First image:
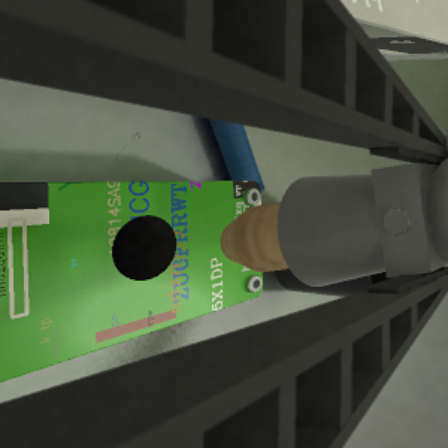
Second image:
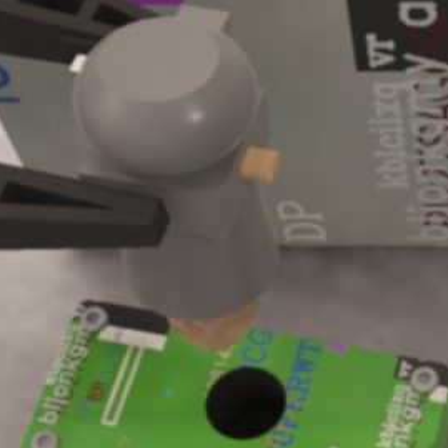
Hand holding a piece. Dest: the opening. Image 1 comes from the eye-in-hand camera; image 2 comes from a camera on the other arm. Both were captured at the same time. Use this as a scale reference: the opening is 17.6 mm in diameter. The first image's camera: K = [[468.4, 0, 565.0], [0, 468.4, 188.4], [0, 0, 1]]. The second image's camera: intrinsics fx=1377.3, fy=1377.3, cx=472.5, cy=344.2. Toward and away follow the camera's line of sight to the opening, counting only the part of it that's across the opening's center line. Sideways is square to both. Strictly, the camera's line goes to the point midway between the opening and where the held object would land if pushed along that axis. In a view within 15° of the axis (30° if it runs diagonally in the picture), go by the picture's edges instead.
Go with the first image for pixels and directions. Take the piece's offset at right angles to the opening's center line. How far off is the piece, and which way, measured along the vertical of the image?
1.7 mm toward the top
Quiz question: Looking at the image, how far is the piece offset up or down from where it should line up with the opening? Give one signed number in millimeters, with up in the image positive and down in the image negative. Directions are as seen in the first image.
+1.7 mm
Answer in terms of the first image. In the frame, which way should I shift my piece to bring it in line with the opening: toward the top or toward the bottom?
bottom
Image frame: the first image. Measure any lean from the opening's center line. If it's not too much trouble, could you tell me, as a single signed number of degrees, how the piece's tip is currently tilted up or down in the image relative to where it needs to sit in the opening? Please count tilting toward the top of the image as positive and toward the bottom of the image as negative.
-8°
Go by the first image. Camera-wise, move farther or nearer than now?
Farther
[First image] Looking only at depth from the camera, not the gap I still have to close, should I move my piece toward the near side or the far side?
Toward the far side.
